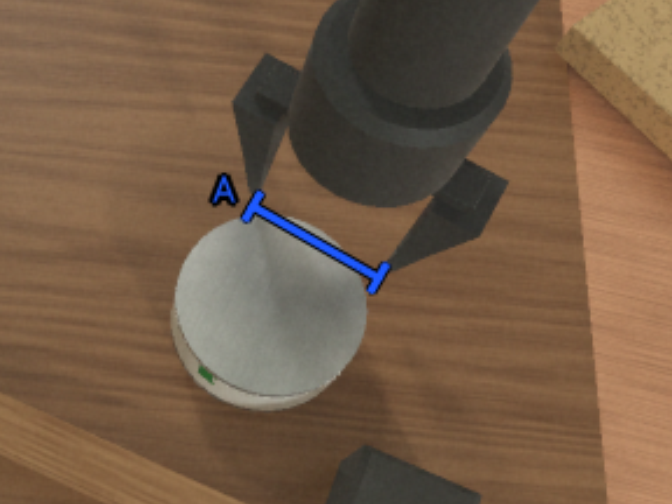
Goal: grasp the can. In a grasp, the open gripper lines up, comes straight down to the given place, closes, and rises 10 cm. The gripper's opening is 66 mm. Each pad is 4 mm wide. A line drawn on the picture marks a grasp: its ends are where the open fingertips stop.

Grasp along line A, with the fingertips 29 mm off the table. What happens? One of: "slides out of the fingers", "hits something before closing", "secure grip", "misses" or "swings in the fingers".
slides out of the fingers
